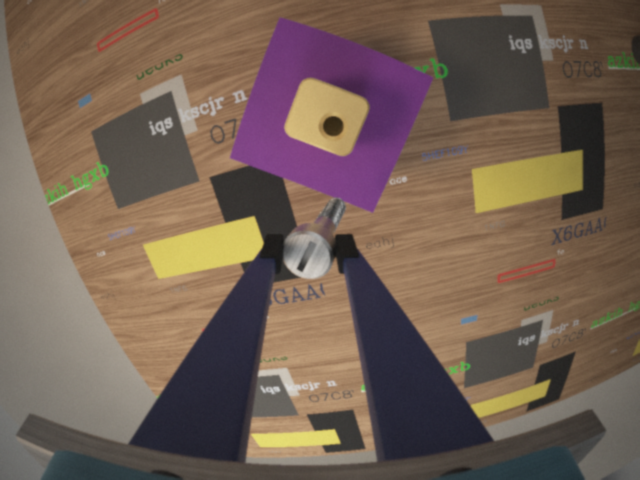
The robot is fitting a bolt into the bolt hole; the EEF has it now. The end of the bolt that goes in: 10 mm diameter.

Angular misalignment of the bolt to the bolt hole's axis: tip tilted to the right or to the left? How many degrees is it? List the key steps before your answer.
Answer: Tip at (336, 206)
50 mm back along its center line: (312, 247)
If it were straight, that would be at (335, 248)
The difference has a component of 24.0 px to the left
At about 2.7 px/mm, that's 24.0 / 2.7 = 8.9 mm
Its rear end leans asin(8.9 / 50) = 10° that way, so its tip points to the right
So: Right, 10°

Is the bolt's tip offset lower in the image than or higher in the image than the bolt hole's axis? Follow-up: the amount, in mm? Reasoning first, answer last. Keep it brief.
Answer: Tip at (336, 206), bolt hole at (333, 126)
Gap along the axis ≈ 2.1 mm
Pushed straight in, it lands at (336, 205)
Its miss has a component of 78.9 px toward the bottom of the picture
Scale that way ≈ 1.96 px/mm
Offset = 78.9 / 1.96 = 40.3 mm
So: Lower, 40.3 mm

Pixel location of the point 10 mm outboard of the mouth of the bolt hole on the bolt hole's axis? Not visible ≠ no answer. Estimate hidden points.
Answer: (333, 127)

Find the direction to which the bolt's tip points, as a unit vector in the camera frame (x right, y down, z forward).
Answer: [0.24, -0.39, 0.89]
